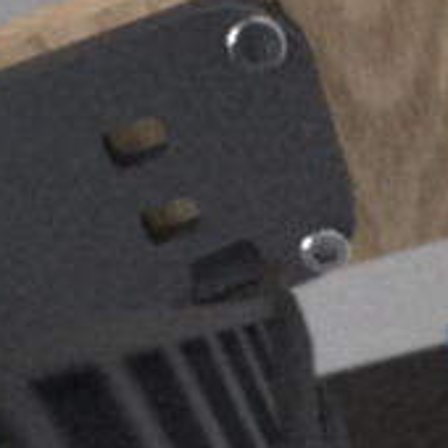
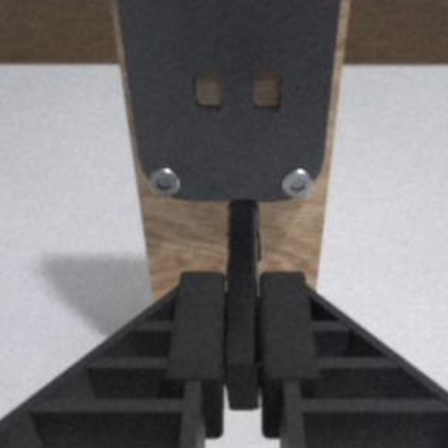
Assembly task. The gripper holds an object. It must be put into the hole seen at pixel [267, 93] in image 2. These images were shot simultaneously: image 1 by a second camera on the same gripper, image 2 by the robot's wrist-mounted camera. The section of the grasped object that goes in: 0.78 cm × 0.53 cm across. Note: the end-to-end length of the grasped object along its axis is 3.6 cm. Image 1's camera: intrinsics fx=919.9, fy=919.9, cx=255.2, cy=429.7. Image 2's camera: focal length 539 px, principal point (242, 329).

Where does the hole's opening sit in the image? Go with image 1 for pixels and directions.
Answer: (135, 144)
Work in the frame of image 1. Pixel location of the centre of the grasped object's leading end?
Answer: (227, 269)
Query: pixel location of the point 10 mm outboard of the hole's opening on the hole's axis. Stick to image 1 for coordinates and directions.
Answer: (128, 183)
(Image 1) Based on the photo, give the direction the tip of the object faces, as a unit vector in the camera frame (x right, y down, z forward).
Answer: [-0.12, -0.65, 0.76]
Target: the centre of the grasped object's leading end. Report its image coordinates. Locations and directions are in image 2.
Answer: (244, 217)
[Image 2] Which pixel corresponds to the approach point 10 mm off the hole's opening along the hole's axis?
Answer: (267, 111)
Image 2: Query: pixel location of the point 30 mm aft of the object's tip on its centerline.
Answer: (242, 353)
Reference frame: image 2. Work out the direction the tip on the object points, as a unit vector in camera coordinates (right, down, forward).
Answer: [0.01, -0.75, 0.66]
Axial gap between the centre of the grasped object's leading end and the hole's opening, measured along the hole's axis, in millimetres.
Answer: 28.1 mm
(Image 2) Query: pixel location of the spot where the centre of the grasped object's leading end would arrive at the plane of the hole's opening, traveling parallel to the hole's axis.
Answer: (247, 148)
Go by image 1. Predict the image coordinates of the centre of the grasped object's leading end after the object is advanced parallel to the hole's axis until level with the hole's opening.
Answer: (231, 144)
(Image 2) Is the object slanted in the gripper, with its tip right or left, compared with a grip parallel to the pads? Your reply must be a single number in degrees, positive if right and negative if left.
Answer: 1
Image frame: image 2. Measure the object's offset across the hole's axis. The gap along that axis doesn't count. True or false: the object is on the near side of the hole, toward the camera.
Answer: False
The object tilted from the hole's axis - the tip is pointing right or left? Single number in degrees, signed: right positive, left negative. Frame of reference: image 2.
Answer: -1
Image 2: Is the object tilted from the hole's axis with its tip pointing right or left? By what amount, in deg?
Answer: left, 1°
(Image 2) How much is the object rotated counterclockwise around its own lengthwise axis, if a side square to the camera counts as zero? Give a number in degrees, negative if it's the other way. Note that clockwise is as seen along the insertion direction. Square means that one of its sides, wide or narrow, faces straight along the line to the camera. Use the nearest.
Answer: 4
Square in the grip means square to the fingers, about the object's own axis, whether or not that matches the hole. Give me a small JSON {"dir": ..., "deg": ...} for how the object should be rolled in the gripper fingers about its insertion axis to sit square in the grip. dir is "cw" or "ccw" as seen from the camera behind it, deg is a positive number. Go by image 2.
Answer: {"dir": "cw", "deg": 3}
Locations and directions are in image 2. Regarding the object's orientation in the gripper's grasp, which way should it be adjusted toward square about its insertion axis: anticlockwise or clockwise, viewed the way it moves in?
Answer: Clockwise
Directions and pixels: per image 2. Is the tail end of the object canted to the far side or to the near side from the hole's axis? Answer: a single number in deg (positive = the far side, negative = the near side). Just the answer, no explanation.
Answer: 7
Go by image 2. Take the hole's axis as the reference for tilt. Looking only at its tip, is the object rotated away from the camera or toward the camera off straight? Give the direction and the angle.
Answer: Toward the camera, 7°
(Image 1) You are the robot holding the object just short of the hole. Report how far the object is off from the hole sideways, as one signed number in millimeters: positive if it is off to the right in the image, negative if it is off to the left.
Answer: +11.8 mm
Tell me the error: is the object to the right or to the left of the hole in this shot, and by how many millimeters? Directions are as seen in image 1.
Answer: To the right, 11.8 millimeters
